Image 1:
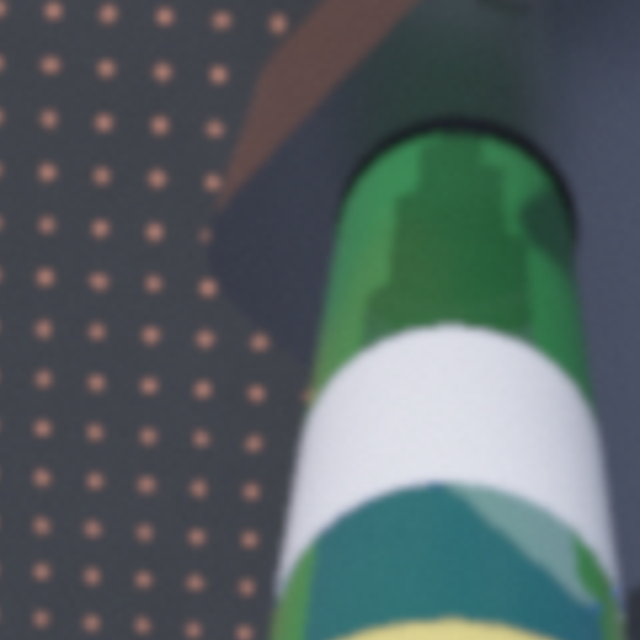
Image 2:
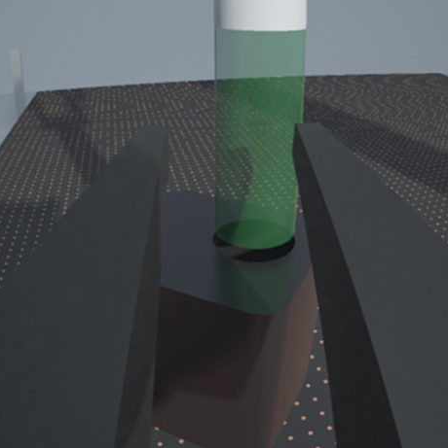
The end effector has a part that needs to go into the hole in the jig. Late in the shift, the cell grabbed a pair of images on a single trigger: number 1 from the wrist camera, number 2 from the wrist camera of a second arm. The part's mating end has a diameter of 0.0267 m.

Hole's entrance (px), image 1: (457, 232)
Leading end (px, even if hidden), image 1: (454, 244)
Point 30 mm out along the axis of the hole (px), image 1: (456, 317)
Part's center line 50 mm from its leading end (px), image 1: (452, 402)
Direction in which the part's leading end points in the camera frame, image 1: [-0.01, -0.47, 0.88]
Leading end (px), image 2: (254, 229)
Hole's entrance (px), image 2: (254, 239)
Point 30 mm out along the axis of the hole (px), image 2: (257, 156)
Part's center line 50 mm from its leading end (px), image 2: (259, 82)
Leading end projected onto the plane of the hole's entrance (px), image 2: (254, 238)
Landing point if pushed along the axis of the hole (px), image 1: (454, 235)
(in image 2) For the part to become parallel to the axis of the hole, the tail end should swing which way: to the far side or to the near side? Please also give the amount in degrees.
0°
